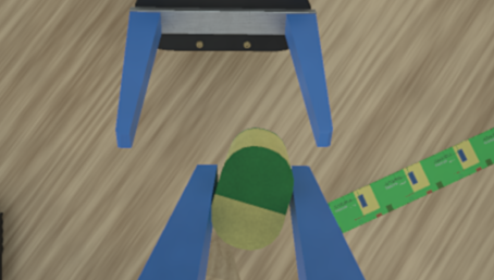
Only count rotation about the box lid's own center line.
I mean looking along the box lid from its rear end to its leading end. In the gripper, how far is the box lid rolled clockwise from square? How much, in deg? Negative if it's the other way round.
15

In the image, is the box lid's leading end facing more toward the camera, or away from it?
Away

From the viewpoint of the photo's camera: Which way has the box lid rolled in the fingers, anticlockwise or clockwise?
Clockwise
